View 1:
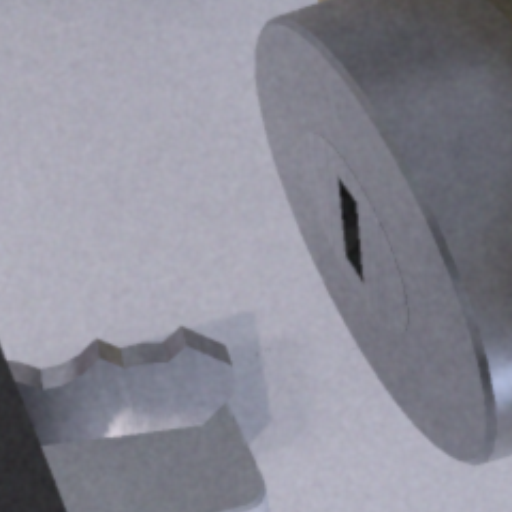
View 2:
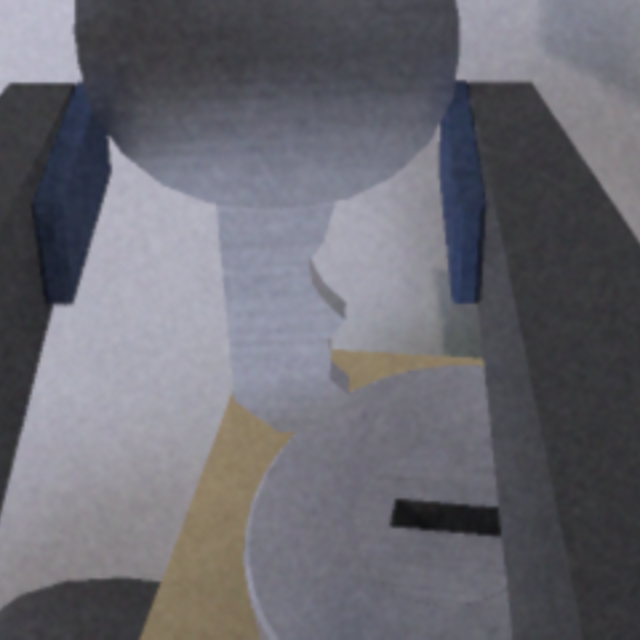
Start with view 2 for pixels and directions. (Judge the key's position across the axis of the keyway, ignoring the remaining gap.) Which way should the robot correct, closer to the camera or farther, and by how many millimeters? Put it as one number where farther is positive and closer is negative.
-2.3 mm
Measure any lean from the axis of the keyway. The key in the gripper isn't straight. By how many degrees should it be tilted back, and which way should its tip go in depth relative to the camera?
7°, tip away from the camera
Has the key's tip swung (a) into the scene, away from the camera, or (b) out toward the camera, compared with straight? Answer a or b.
b
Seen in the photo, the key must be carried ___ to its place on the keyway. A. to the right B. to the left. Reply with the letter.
A
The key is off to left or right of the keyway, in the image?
Left
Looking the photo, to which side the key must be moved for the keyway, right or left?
Right
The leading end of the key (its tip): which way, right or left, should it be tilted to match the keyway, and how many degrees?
Right, 5°
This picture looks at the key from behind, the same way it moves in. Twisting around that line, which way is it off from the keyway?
Counterclockwise.
